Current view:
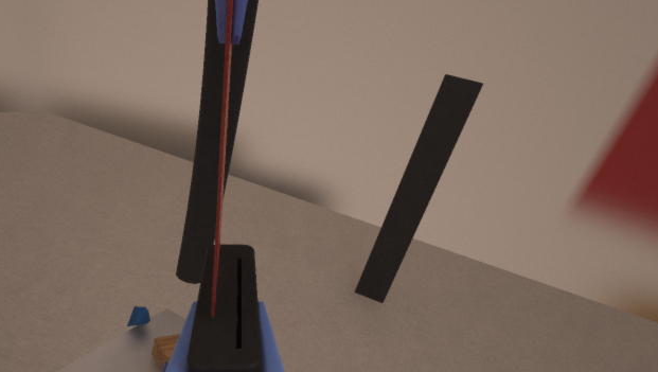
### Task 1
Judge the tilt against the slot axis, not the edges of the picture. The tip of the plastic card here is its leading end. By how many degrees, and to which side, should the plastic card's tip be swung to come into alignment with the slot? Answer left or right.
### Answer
4 degrees, right
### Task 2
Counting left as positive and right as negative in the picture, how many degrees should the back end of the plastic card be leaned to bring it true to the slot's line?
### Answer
4°
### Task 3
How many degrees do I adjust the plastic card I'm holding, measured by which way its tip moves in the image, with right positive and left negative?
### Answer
4°
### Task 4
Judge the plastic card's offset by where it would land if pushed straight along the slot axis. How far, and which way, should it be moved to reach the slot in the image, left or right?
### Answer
8 mm right
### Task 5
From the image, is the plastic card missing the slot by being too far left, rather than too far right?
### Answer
Yes
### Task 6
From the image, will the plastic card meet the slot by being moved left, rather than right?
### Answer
No
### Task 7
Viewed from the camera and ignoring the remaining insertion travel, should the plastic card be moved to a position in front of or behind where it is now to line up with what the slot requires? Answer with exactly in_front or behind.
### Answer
in_front
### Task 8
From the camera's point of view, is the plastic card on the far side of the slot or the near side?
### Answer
The far side
